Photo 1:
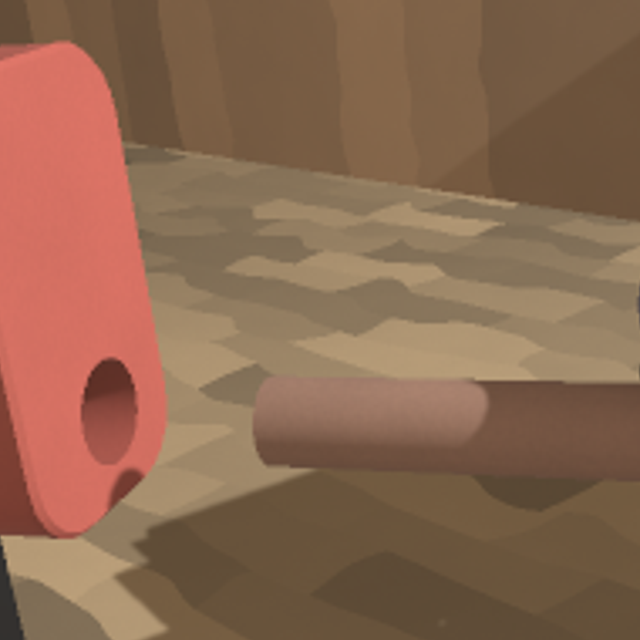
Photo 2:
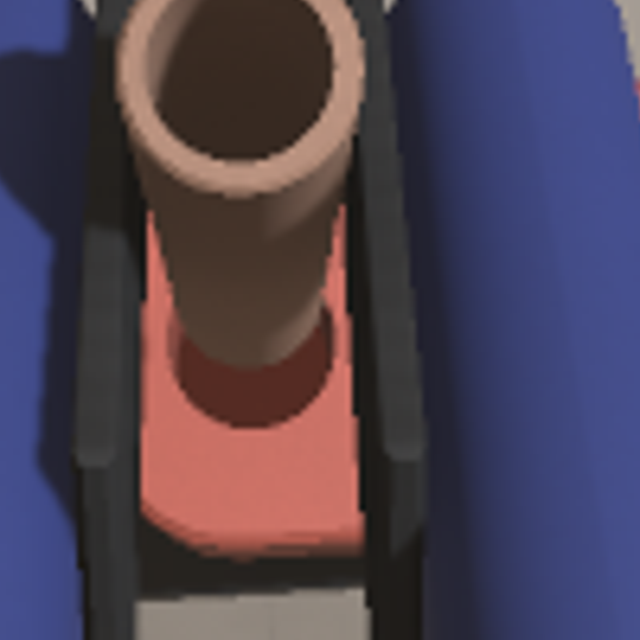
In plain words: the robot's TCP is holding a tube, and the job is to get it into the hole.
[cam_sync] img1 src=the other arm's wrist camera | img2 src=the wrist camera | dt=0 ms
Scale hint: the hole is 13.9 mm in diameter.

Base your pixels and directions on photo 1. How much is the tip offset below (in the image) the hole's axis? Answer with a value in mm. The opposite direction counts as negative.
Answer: 0.5
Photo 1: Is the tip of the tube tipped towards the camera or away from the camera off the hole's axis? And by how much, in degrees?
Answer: 0 degrees
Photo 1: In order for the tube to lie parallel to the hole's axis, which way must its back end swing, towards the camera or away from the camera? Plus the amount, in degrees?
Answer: 0 degrees
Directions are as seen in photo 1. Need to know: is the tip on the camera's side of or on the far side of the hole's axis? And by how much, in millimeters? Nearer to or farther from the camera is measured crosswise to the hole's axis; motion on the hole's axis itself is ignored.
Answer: 1.1 mm to the camera's side
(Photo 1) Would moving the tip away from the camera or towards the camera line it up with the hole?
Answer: away
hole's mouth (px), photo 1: (110, 411)
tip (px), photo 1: (272, 421)
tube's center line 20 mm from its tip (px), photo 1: (427, 426)
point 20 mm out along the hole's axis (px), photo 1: (252, 416)
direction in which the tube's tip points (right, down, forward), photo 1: [-0.94, -0.03, 0.33]
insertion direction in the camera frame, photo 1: [-0.94, -0.03, 0.33]
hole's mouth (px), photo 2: (251, 339)
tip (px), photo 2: (247, 288)
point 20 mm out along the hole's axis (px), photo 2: (249, 311)
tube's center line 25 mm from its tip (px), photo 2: (246, 240)
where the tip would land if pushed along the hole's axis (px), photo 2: (250, 323)
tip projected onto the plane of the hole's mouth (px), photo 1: (105, 415)
